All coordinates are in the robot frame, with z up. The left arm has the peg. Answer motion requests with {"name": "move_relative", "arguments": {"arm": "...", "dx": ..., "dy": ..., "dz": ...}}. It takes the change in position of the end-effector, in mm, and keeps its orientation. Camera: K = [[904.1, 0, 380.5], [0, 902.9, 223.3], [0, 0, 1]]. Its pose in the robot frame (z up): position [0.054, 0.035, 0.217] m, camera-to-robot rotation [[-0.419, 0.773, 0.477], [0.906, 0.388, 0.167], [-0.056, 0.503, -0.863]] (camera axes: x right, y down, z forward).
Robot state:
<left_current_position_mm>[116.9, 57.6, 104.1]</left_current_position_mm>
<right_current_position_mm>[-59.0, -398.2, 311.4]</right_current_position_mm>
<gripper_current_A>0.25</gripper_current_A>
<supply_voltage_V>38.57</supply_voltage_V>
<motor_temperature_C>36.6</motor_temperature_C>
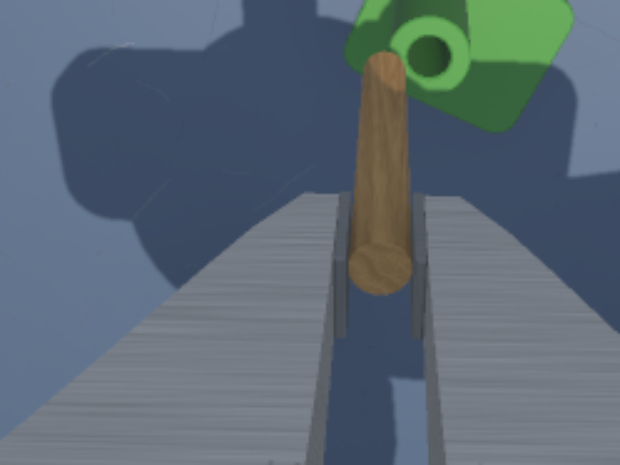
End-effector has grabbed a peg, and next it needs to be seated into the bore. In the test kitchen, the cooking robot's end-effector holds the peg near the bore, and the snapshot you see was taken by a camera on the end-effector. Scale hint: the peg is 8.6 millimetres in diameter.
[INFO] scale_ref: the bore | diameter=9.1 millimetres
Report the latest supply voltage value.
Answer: 38.57 V
